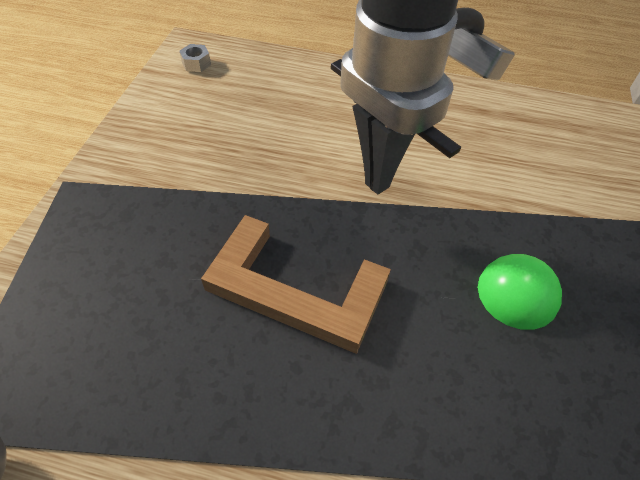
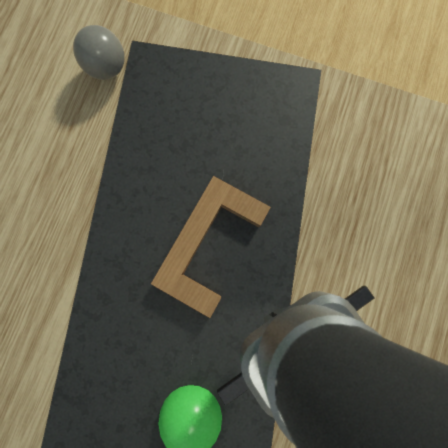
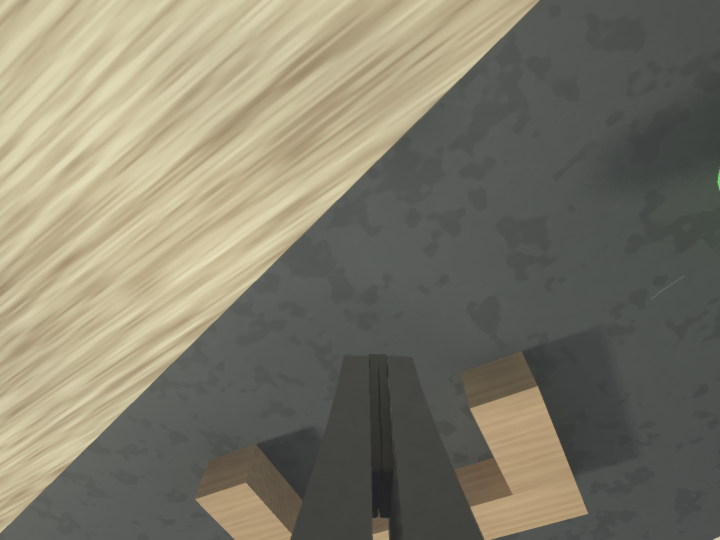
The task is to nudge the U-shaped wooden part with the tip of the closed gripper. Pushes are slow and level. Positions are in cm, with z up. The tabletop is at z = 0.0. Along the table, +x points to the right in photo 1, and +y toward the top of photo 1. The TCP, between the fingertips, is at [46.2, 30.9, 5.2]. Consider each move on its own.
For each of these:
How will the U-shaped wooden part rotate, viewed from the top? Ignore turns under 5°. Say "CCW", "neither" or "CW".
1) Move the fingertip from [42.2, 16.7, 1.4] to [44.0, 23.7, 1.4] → CCW
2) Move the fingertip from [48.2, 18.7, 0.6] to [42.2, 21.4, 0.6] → neither
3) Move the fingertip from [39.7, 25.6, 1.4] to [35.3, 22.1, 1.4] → CCW
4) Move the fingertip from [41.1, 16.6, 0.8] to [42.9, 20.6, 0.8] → CCW
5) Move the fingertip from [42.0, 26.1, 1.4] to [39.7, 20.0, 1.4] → CW
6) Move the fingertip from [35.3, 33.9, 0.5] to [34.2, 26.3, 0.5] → CCW
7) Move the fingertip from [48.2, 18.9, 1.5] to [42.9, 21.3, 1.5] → neither
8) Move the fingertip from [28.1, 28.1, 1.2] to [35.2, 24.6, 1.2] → neither
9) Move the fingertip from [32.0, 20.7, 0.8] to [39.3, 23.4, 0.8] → CW
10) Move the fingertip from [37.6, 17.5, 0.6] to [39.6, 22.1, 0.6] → CCW
